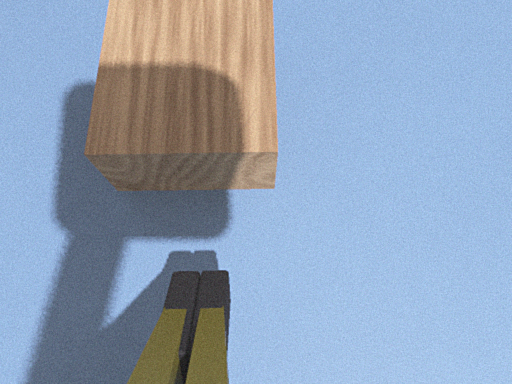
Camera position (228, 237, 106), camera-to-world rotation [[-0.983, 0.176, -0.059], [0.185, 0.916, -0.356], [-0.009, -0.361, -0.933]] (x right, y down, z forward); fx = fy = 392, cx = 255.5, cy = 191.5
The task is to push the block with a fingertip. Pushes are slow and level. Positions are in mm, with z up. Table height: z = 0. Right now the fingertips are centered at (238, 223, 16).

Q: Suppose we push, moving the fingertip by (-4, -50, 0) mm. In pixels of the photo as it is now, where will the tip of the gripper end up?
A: (190, 98)

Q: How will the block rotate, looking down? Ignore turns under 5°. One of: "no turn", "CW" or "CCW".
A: no turn

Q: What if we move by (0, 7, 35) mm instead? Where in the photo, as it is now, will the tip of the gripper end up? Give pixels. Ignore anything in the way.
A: (174, 307)

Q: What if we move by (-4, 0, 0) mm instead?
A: (221, 282)
